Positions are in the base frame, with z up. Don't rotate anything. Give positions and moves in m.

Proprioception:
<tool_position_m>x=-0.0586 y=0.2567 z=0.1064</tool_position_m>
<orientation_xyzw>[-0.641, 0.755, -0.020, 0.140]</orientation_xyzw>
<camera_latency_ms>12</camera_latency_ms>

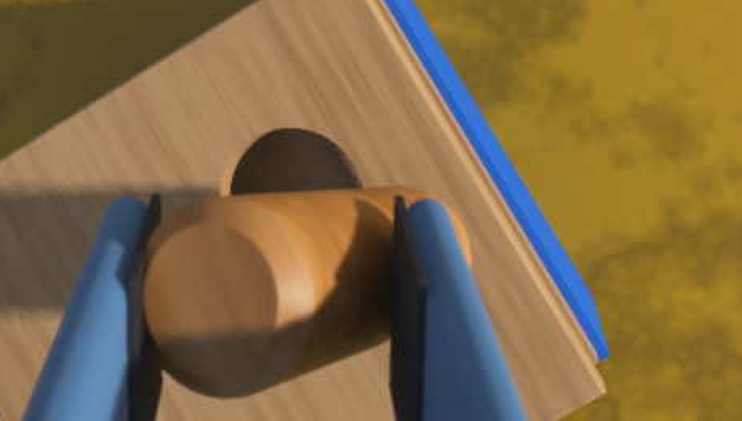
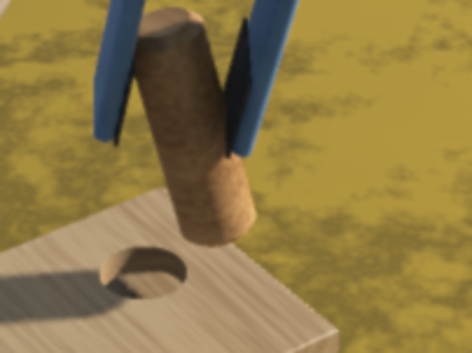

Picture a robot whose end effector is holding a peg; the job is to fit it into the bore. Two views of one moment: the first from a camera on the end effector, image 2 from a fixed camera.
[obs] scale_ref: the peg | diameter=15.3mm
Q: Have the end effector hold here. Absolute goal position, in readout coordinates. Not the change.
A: x=-0.0586 y=0.2567 z=0.1064
